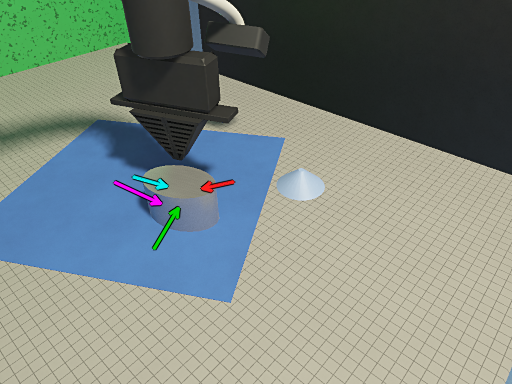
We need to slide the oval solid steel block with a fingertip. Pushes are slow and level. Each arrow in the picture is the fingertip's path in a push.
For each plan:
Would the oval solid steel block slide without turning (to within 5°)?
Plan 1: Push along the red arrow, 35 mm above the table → No.
